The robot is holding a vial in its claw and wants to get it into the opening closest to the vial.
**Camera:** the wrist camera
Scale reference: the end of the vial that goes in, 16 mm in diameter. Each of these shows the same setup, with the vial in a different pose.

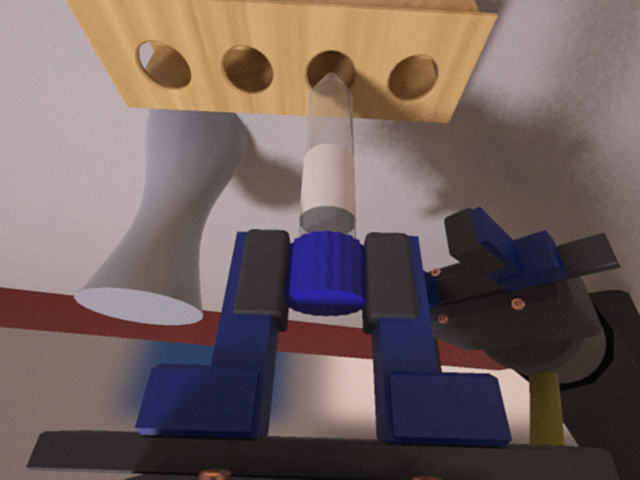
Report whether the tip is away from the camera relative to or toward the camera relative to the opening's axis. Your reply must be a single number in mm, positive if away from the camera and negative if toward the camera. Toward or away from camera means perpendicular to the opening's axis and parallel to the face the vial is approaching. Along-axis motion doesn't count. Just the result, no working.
0.0

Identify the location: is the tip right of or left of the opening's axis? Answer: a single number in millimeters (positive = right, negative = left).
0.0

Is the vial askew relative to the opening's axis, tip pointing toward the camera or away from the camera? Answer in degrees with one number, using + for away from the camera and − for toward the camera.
0
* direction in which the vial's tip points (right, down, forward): [0.03, -0.87, 0.50]

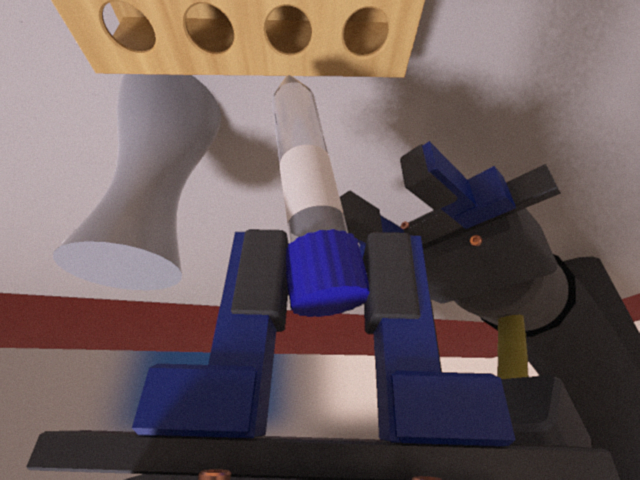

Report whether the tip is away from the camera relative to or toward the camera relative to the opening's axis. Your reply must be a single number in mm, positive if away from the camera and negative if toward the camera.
5.0

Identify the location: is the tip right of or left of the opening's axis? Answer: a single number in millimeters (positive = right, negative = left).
0.7

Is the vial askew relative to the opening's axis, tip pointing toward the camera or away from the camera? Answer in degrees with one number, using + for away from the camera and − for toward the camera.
1
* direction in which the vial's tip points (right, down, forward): [-0.17, -0.85, 0.50]
